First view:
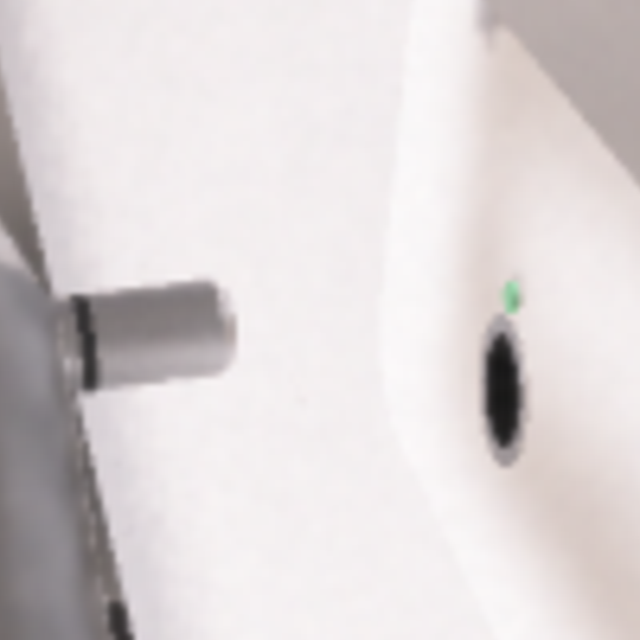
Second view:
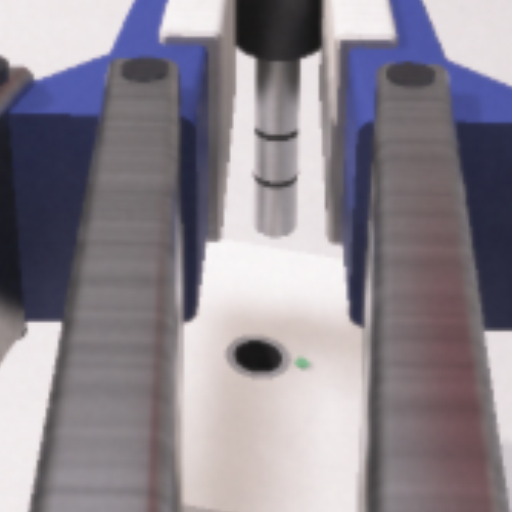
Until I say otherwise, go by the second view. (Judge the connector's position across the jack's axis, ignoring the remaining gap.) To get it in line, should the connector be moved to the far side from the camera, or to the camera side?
To the camera side, 11 mm.
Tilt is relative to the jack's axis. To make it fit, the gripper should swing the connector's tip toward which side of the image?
Left
